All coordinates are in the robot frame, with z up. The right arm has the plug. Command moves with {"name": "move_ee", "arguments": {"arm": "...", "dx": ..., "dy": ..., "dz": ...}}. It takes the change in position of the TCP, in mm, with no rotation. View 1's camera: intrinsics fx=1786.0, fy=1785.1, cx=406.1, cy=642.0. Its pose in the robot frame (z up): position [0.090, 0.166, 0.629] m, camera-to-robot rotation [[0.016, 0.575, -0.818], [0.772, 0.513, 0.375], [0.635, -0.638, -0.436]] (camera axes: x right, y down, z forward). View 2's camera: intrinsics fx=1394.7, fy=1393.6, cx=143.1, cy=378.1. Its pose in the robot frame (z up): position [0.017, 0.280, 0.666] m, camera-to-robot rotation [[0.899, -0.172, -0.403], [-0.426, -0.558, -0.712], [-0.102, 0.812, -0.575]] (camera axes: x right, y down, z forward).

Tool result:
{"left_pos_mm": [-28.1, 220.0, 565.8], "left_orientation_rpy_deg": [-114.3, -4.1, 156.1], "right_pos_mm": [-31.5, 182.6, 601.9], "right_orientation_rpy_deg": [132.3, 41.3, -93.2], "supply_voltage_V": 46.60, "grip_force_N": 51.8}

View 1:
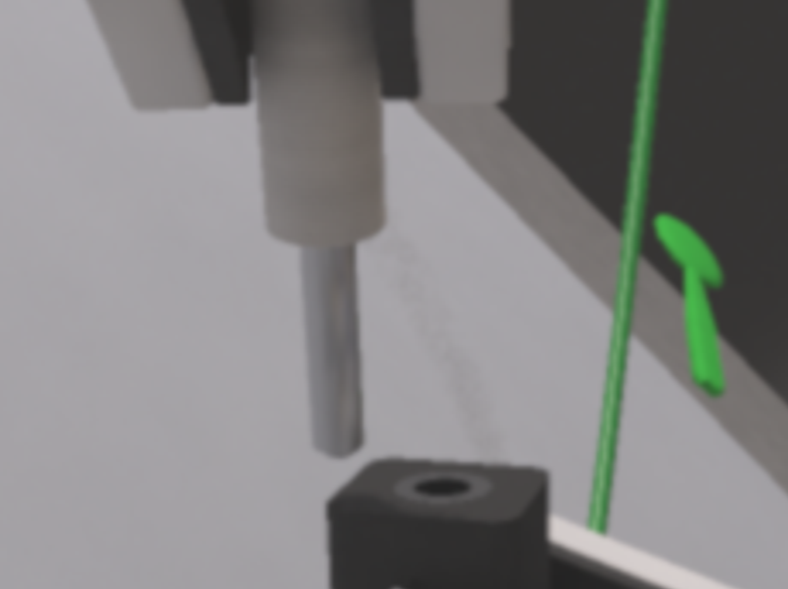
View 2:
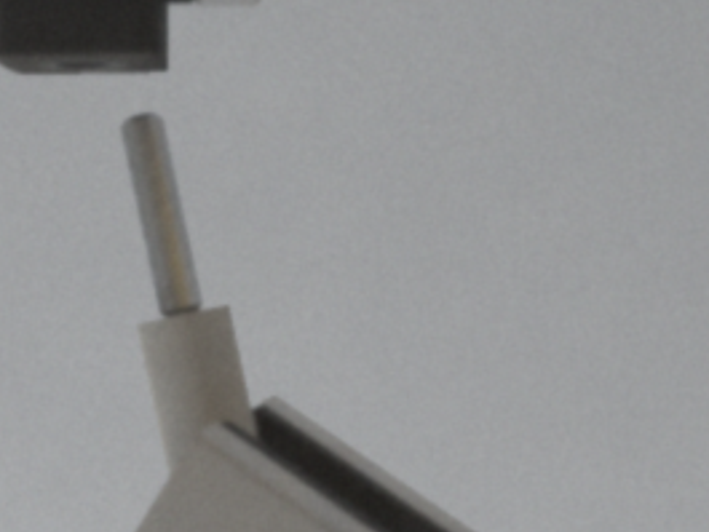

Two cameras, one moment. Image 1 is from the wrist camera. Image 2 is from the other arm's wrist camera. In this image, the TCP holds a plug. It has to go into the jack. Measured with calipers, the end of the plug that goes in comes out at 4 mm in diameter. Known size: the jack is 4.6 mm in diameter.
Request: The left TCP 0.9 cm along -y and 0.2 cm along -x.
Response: {"name": "move_ee", "arguments": {"arm": "left", "dx": -2.0, "dy": -9.0, "dz": 0.0}}

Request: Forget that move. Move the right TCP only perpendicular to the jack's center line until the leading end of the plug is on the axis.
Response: {"name": "move_ee", "arguments": {"arm": "right", "dx": -1.8, "dy": 6.2, "dz": 4.9}}

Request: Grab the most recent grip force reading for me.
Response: 51.8 N
